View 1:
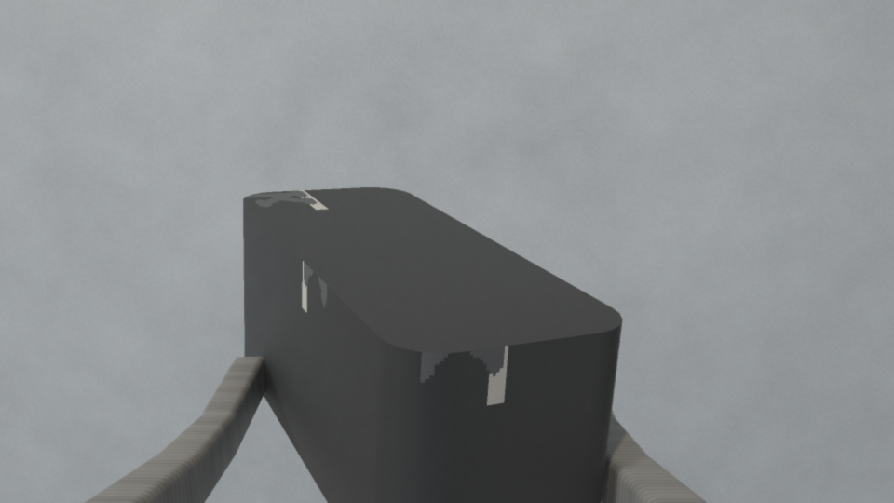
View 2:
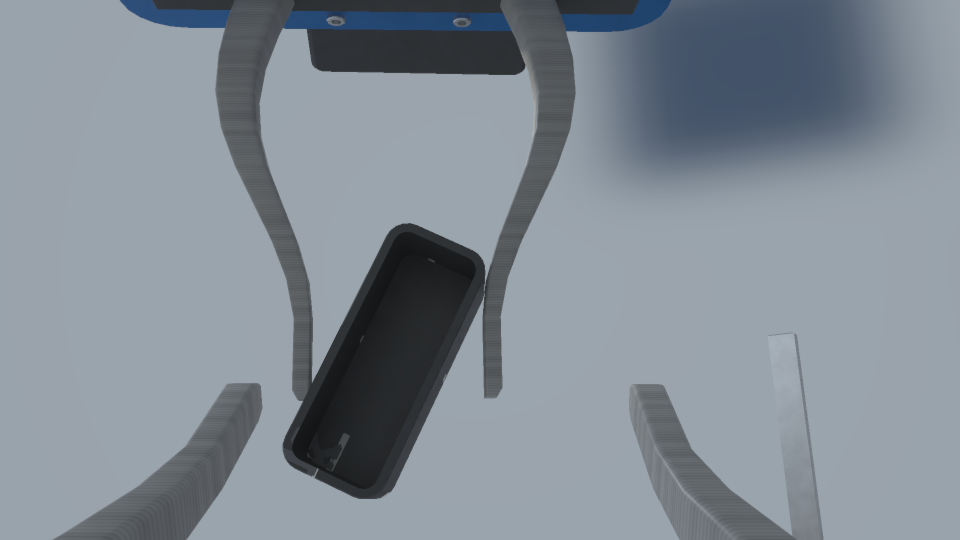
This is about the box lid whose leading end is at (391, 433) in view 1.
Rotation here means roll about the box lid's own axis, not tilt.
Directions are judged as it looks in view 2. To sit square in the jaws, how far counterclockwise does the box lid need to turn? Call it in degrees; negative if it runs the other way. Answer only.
26

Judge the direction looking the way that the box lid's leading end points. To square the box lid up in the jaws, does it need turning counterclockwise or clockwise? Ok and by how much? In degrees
Clockwise, 26 degrees

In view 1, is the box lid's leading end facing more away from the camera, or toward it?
Away

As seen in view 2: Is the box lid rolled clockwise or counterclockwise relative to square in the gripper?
Clockwise

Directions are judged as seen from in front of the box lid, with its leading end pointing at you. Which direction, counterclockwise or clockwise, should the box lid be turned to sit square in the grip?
Counterclockwise
